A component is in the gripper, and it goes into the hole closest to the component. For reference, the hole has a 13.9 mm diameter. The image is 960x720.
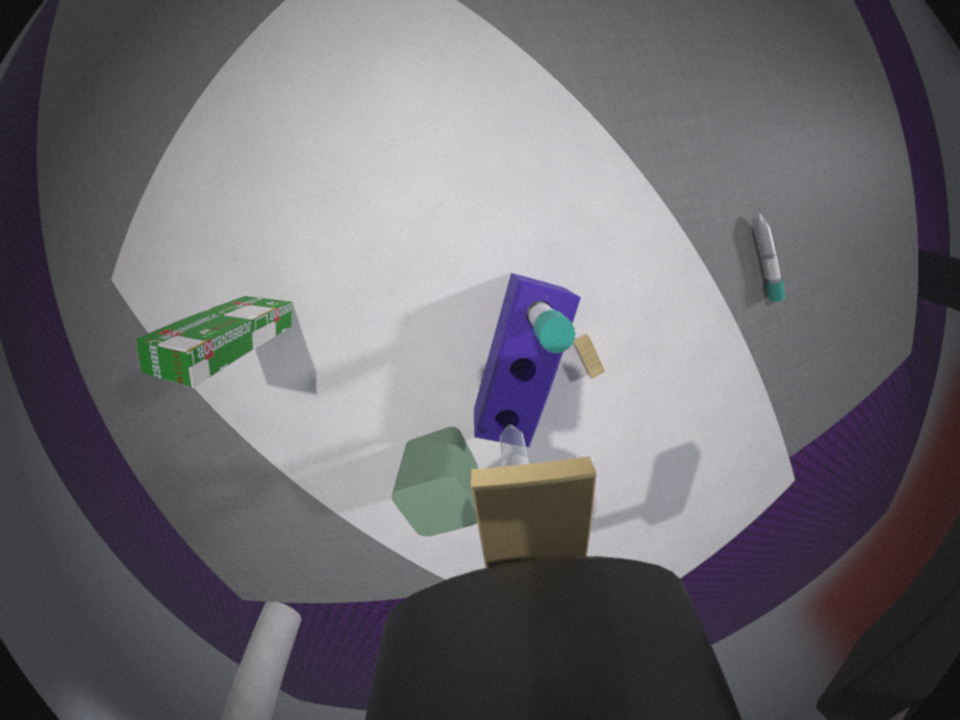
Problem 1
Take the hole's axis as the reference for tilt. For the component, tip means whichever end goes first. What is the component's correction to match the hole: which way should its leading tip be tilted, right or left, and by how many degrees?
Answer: Left, 2 degrees
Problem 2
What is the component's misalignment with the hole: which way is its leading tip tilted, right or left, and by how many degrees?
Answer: Right, 2 degrees
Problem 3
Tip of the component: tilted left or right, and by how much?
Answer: Right by 2°
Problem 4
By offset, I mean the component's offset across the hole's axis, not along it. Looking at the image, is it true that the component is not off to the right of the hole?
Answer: No
